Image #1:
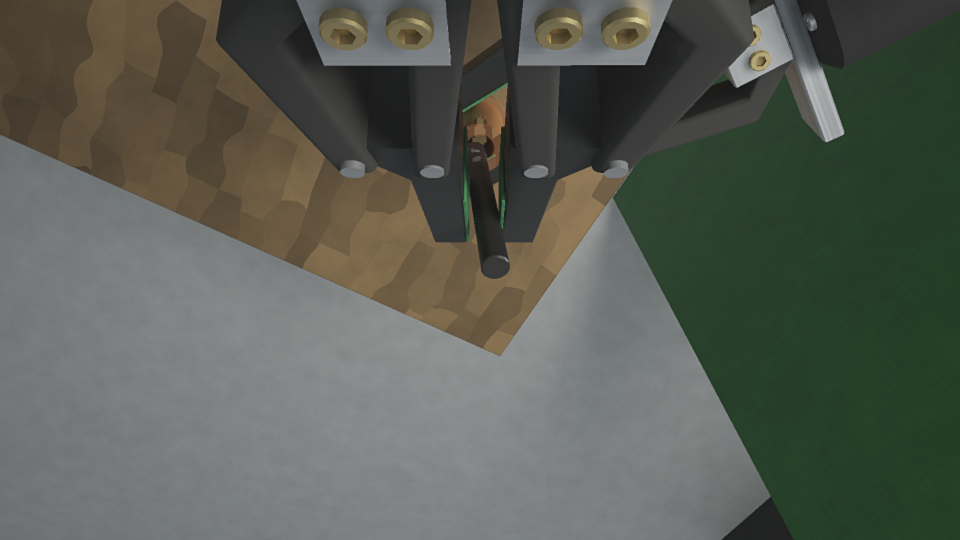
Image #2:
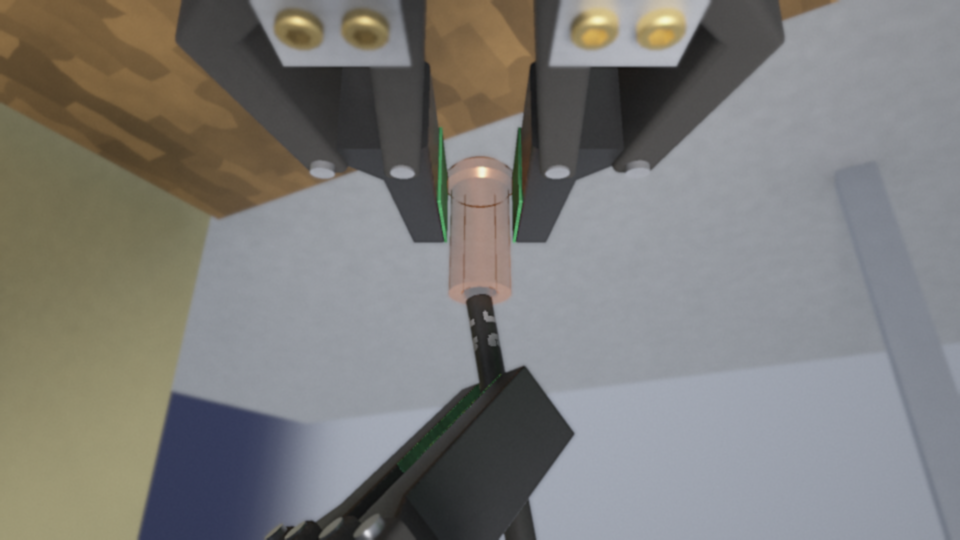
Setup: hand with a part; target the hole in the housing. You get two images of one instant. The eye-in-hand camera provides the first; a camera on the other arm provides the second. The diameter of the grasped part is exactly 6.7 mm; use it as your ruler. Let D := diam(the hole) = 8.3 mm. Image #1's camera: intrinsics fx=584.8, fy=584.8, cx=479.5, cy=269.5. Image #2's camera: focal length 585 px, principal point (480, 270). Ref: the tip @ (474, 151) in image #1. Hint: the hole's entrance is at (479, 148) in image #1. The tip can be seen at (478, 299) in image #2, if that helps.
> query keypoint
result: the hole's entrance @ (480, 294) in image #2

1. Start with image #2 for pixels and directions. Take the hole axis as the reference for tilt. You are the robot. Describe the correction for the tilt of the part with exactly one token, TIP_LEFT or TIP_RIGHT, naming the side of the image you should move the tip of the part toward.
TIP_RIGHT
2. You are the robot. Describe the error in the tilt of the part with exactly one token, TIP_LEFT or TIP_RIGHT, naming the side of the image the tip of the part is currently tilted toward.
TIP_LEFT
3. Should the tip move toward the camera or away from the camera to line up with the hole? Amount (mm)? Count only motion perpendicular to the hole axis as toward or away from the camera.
toward, 2 mm
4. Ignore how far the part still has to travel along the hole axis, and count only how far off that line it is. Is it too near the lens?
No
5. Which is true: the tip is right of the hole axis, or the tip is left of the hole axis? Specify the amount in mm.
0 mm
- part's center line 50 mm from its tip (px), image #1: (490, 241)
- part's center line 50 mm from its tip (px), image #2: (516, 512)
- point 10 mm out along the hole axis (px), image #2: (480, 332)
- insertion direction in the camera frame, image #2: [0.00, -0.91, 0.42]
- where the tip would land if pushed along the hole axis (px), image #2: (478, 296)
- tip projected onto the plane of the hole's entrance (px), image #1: (474, 150)
